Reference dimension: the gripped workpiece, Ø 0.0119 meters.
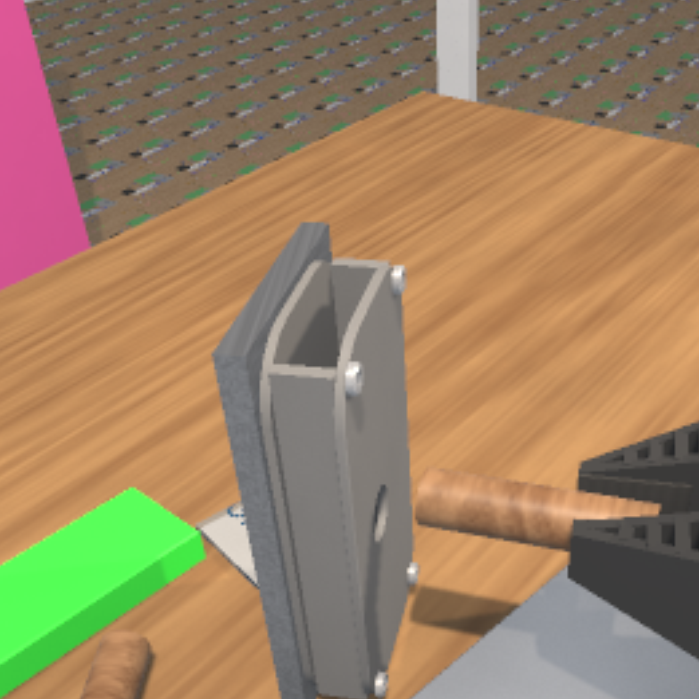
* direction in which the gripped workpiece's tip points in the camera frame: [-0.96, -0.16, 0.24]
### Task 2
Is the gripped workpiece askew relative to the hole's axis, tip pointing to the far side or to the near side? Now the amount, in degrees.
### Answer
far side, 4°
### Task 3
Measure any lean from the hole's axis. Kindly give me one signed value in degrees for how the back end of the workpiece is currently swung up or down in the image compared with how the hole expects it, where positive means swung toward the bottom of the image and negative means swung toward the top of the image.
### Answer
+4°
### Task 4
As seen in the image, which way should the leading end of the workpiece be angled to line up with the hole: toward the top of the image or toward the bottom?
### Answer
bottom
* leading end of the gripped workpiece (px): (424, 496)
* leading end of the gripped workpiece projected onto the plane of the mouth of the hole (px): (379, 491)
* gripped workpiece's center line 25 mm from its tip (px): (547, 517)
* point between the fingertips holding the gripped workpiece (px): (573, 518)
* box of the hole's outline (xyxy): [373, 484, 387, 542]
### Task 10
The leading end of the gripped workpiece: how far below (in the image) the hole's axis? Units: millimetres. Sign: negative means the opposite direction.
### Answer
-4
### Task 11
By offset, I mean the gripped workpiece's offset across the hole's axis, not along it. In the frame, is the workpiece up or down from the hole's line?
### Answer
It's up from the line in the frame.
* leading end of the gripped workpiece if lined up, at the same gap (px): (424, 518)
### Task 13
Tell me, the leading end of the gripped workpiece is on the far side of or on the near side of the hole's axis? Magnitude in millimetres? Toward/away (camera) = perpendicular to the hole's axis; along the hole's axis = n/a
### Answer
Hard to tell from this view: probably between 13 mm to the near side and 1 mm to the near side. A closer look or another angle would help.
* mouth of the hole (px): (380, 513)
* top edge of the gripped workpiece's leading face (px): (428, 467)
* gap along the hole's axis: 9 mm
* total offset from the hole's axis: 6 mm
